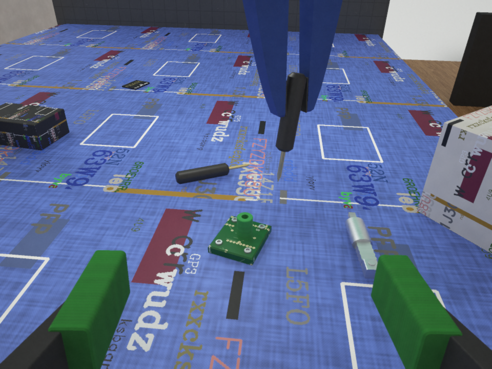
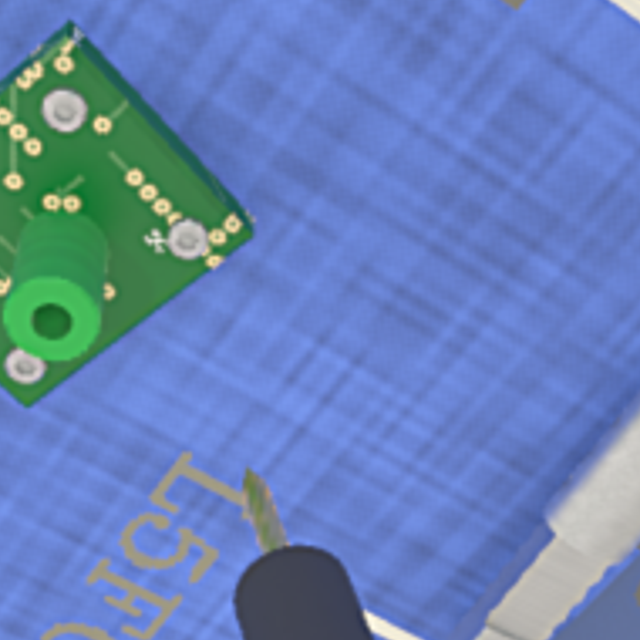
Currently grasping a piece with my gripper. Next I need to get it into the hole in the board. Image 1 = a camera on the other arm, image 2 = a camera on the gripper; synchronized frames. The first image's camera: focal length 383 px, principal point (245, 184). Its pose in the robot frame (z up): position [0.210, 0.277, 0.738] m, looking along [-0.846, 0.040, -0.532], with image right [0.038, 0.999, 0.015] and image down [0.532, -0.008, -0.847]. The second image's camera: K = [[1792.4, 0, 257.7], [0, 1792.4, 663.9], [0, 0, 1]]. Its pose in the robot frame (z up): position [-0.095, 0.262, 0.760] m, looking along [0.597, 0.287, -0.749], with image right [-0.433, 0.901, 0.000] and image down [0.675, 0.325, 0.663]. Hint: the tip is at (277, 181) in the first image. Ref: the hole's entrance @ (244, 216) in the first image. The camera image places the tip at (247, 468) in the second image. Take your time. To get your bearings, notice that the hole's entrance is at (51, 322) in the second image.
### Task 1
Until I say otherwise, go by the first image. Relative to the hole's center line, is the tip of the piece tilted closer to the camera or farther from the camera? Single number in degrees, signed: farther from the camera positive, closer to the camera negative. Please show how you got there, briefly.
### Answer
Tip at (277, 181)
50 mm back along its center line: (292, 104)
If it were straight, that would be at (283, 107)
The difference has a component of 5.1 px farther from the camera
At about 0.62 px/mm, that's 5.1 / 0.62 = 8.2 mm
Its tail end leans asin(8.2 / 50) = 9° that way, so its tip points closer to the camera
Final answer: -9
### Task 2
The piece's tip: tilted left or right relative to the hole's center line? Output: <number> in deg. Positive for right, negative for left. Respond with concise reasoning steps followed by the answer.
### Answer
Tip at (277, 181)
50 mm back along its center line: (292, 104)
If it were straight, that would be at (283, 107)
The difference has a component of 9.6 px right
At about 1.72 px/mm, that's 9.6 / 1.72 = 5.6 mm
Its tail end leans asin(5.6 / 50) = 6° that way, so its tip points left
Final answer: -6
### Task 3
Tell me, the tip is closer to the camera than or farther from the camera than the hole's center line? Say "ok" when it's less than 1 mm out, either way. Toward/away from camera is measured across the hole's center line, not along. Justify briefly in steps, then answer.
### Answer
The first image: tip at (277, 181), hole at (244, 216)
The second image: tip at (247, 468), hole at (51, 322)
Let g be the gap along the axis, d the offset away from the first image's camera, and s the offset to the right in the first image
s ≈ 20.5 mm
In the first image it looks 22.7 mm out along the axis: 0.8 g + 0.6 d - 0.03 s = 22.7
In the second image it looks 10.8 mm out along the axis: 0.52 g - 0.81 d + 0.27 s = 10.8
Solving: g = 23.0 mm, d = 8.2 mm
Final answer: farther
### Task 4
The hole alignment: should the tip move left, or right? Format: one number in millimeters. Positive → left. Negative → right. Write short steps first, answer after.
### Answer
Tip at (277, 181), hole at (244, 216)
Gap along the axis ≈ 23.0 mm
Pushed straight in, it lands at (275, 210)
Its miss has a component of 30.7 px right
Scale that way ≈ 1.5 px/mm
Offset = 30.7 / 1.5 = 20.5 mm
Final answer: 20.5
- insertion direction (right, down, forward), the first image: [-0.01, 0.85, 0.53]
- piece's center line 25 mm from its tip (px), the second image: (295, 604)
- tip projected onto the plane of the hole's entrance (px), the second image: (248, 349)
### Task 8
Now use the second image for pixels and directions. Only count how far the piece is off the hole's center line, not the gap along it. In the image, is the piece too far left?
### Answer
No
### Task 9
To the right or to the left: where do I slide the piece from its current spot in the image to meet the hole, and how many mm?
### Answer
To the left, 22.0 mm
